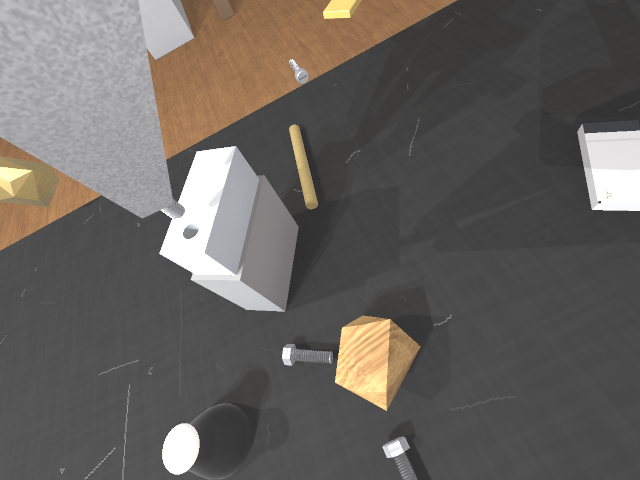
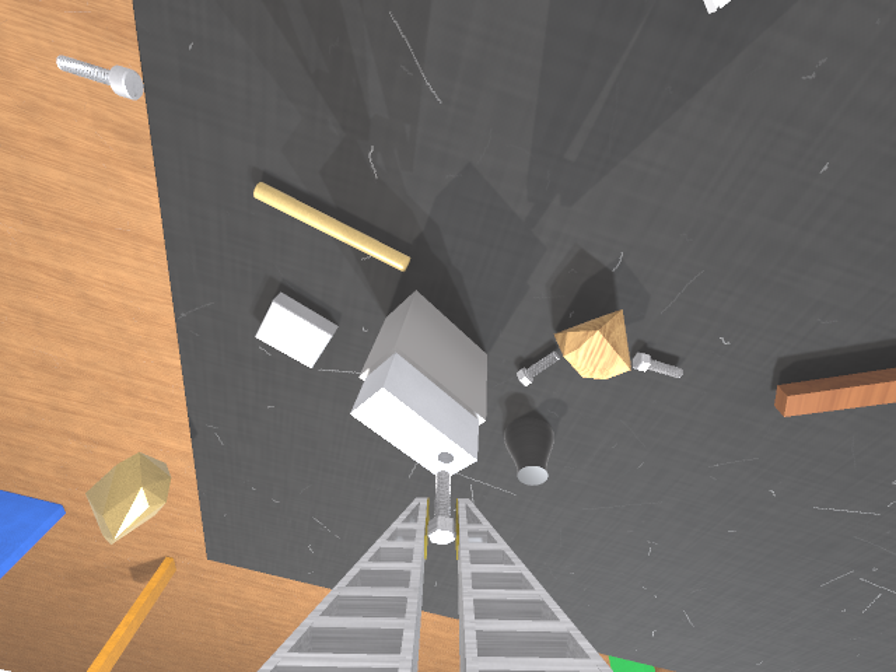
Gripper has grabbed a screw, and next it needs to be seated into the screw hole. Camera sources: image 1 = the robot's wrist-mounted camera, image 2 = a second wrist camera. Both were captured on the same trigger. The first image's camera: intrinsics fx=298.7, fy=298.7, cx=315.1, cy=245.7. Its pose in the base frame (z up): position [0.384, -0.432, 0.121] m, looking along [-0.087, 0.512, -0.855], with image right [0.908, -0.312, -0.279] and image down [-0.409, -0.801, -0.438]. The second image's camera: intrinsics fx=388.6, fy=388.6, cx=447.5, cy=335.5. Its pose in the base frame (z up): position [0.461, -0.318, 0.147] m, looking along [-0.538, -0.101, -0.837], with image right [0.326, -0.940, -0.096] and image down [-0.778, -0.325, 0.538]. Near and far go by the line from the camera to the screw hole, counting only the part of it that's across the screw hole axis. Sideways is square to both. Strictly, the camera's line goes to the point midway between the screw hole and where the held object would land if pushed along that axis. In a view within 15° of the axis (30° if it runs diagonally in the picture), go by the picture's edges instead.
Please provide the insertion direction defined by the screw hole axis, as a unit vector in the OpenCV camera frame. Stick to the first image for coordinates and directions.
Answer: [0.28, 0.44, 0.85]
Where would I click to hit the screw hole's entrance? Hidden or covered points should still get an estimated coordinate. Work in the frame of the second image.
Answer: (445, 457)
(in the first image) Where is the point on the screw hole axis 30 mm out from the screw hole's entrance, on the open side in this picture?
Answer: (129, 184)
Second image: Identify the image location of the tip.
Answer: (443, 474)
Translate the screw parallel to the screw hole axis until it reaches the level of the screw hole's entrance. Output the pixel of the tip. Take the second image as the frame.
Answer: (445, 453)
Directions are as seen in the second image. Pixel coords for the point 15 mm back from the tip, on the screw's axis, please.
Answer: (442, 509)
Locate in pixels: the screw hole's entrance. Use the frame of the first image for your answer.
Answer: (190, 231)
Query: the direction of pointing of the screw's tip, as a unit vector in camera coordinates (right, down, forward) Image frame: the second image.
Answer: [0.01, -0.54, 0.84]
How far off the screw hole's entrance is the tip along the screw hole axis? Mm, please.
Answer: 10.5 mm
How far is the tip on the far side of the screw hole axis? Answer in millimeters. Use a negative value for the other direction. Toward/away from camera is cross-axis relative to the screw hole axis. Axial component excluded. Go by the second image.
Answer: -2.5
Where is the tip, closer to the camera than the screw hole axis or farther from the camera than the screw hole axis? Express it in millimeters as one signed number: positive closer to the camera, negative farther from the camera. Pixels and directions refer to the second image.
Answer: 2.5
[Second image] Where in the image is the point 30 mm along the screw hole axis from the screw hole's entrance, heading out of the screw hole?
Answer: (437, 524)
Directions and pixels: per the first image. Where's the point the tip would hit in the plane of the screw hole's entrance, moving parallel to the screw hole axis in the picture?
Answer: (196, 227)
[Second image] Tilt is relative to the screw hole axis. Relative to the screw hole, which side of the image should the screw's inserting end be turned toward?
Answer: Right
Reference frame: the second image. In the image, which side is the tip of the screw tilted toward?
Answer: Left
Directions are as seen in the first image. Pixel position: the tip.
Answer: (178, 212)
